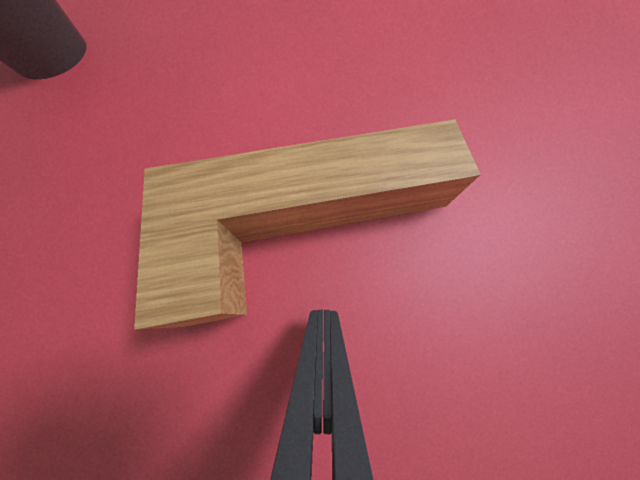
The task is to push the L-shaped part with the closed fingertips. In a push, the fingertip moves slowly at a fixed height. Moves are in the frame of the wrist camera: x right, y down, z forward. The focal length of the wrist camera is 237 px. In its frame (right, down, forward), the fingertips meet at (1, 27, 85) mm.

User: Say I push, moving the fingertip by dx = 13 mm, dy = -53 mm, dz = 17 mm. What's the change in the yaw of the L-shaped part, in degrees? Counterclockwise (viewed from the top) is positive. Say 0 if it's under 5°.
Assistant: 15

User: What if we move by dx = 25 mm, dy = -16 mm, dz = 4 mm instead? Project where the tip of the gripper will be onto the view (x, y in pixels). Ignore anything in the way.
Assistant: (389, 270)
